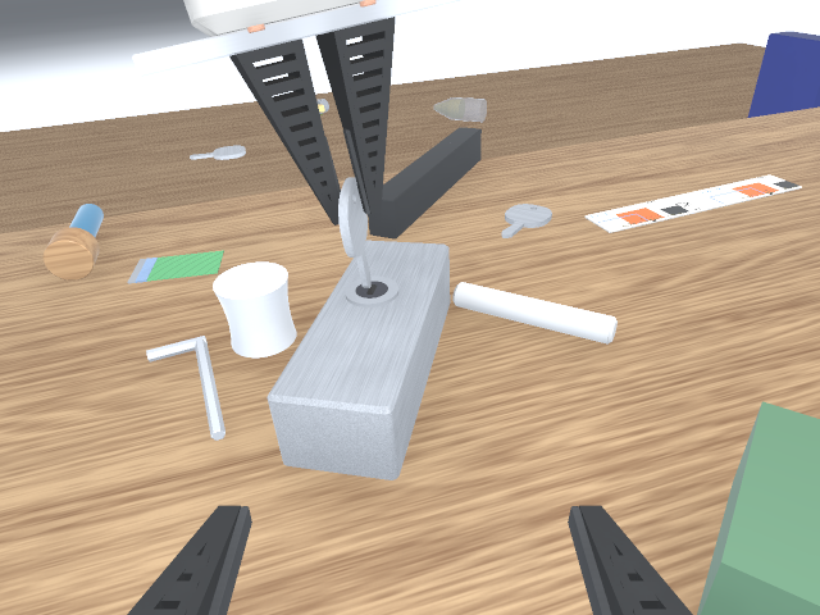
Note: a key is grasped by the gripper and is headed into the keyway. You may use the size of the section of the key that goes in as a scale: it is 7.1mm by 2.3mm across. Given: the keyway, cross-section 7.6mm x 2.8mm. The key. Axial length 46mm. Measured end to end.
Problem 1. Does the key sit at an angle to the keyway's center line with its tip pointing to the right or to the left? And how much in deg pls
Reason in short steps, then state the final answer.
Tip at (367, 286)
30 mm back along its center line: (355, 223)
If it were straight, that would be at (360, 217)
The difference has a component of 5.8 px to the left
At about 2.72 px/mm, that's 5.8 / 2.72 = 2.1 mm
Its top leans asin(2.1 / 30) = 4° that way, so its tip points to the right
Answer: right, 4 degrees
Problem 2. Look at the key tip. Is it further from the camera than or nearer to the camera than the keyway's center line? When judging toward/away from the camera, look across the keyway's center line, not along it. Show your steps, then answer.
Tip at (367, 286), keyway at (371, 289)
Gap along the axis ≈ 0.4 mm
Pushed straight in, it lands at (368, 287)
Its miss has a component of 2.6 px further from the camera
Scale that way ≈ 1.28 px/mm
Offset = 2.6 / 1.28 = 2.0 mm
Answer: further
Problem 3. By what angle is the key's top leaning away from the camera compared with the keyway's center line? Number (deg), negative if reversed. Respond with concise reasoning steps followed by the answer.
If it were straight, the key would be seen about 60° from end-on
It's seen about 51° from end-on
Its top leans 60 - 51 = 9° nearer to the camera, so its tip points further from the camera
Answer: -9
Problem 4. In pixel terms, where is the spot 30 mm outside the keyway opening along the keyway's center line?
(364, 220)
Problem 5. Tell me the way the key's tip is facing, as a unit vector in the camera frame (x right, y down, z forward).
[0.11, 0.74, 0.66]
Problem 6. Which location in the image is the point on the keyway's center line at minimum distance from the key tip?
(371, 288)
